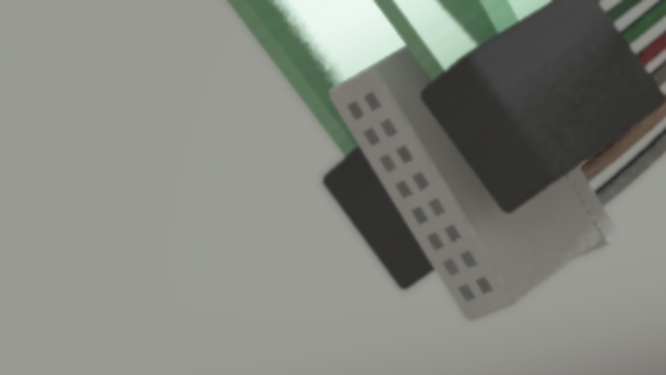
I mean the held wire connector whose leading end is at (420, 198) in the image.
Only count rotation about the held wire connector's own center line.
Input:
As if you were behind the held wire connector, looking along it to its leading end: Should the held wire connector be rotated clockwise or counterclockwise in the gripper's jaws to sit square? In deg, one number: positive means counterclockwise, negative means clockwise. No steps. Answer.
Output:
-8
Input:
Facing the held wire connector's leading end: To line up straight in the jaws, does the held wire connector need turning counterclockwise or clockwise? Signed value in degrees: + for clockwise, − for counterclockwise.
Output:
-8
